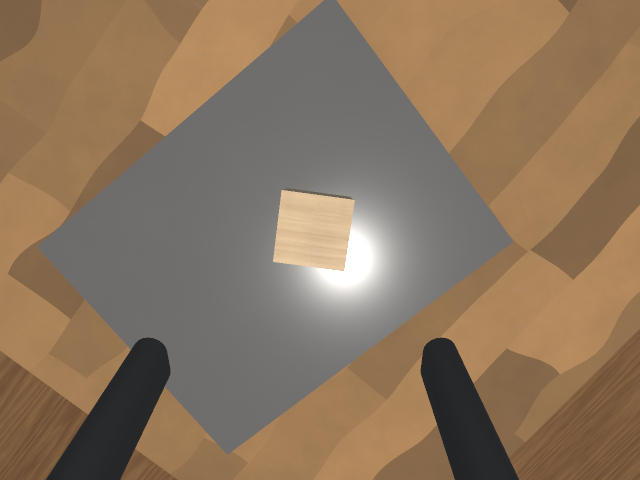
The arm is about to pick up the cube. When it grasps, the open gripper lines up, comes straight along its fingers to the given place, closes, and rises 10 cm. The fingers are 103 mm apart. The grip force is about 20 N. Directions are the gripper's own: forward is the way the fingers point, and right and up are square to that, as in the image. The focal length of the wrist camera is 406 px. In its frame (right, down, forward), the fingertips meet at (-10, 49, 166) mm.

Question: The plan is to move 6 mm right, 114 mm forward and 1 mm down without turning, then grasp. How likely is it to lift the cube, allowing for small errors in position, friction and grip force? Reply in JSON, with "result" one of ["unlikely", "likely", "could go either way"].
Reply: {"result": "could go either way"}
